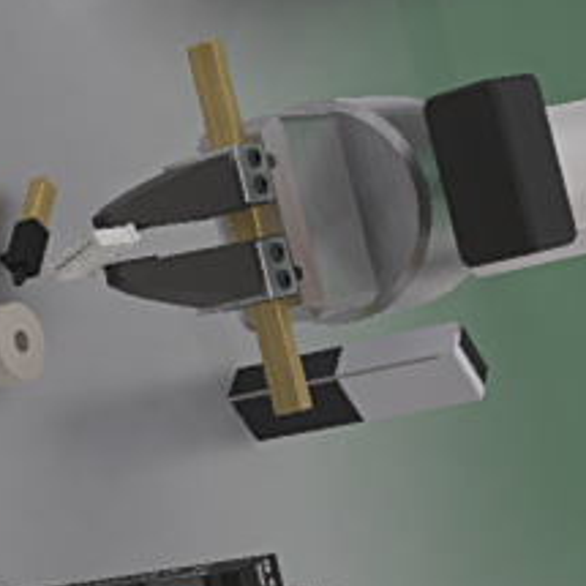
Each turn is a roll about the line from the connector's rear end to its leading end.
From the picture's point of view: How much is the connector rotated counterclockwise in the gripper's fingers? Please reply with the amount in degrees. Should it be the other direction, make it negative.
20

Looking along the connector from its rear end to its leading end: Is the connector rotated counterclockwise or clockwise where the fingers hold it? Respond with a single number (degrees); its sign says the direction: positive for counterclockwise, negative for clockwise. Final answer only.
-20

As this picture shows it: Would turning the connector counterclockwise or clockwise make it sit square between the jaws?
clockwise

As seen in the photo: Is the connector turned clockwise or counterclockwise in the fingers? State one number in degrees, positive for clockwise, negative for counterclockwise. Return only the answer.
-20
